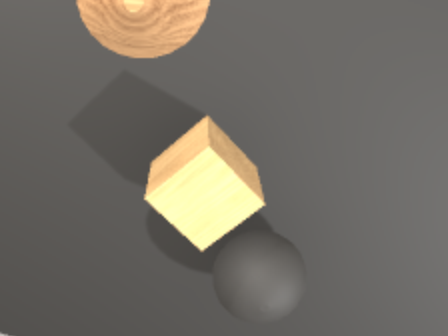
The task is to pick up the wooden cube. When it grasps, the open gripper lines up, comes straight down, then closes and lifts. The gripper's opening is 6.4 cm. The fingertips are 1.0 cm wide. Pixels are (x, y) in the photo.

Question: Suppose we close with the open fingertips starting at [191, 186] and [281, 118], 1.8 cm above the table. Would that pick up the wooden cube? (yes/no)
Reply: no
